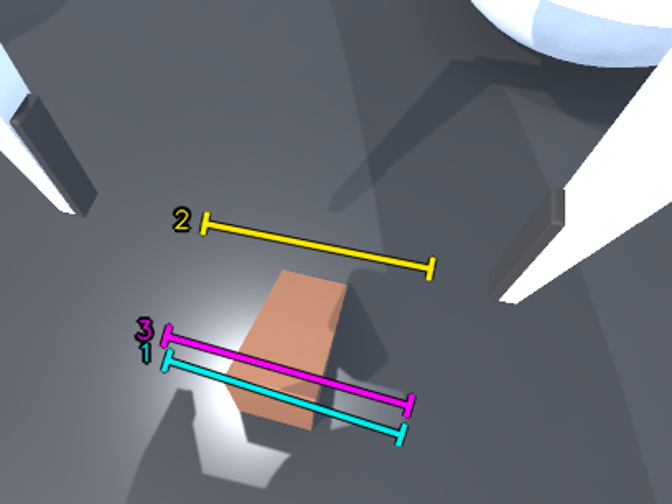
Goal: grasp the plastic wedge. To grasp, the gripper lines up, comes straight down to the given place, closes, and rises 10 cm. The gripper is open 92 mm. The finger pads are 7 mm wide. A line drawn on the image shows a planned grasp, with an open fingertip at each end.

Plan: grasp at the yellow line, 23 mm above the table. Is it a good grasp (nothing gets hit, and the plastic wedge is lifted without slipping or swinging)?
No
